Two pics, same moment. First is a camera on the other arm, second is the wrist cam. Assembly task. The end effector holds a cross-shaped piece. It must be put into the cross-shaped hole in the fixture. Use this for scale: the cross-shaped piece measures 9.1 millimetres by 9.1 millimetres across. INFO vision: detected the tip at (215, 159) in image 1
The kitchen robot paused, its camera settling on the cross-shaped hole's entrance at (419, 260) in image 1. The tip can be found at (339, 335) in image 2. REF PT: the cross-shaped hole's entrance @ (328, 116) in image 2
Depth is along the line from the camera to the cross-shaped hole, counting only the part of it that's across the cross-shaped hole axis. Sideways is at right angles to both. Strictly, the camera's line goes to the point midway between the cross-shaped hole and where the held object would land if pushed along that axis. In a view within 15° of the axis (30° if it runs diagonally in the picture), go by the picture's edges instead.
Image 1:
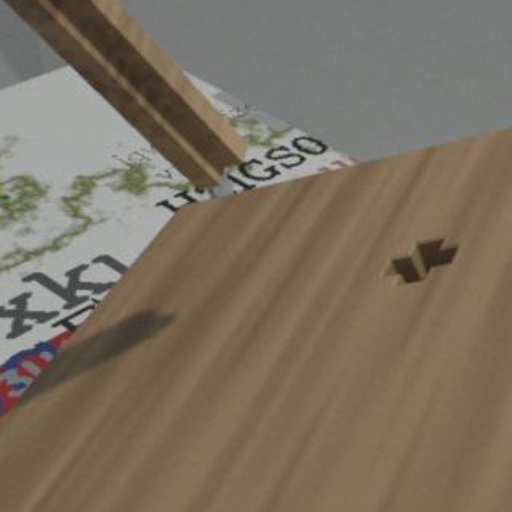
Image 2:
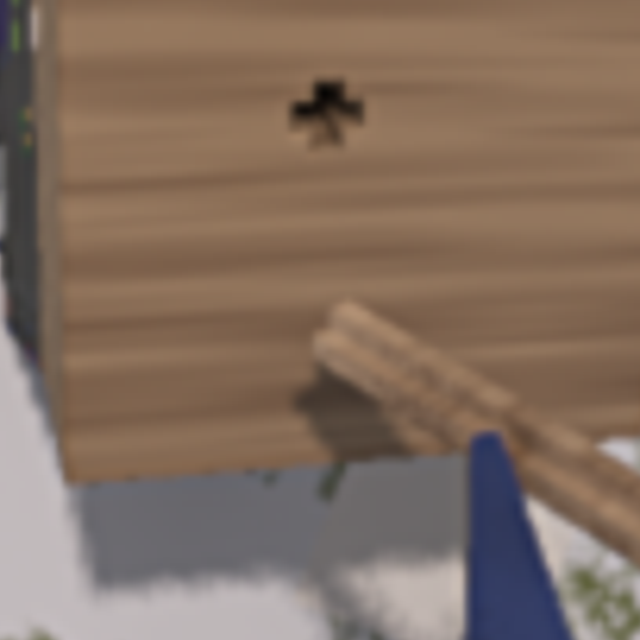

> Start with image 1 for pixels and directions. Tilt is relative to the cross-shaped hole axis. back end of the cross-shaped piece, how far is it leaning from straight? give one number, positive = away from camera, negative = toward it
-23.7°

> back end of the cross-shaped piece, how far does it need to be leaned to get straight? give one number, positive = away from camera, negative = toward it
+23.7°

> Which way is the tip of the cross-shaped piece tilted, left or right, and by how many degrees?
Right, 10.8 degrees

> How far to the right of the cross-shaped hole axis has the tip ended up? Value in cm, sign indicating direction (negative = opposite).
-1.77

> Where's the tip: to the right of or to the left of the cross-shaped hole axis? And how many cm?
left, 1.77 cm

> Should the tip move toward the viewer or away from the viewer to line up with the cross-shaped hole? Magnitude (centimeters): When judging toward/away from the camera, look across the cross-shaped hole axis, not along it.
toward, 1.37 cm

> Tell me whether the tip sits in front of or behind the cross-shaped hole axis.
behind
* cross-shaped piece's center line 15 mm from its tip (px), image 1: (146, 89)
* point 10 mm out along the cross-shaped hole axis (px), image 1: (389, 196)
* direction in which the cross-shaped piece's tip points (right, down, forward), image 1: [0.33, 0.50, 0.80]
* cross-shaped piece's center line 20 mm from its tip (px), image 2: (445, 399)
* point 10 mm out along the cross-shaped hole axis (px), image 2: (348, 147)
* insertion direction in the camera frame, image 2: [-0.11, -0.58, 0.81]
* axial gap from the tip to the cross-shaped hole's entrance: 1.97 cm
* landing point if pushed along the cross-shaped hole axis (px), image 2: (303, 264)
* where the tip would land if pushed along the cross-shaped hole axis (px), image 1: (281, 281)
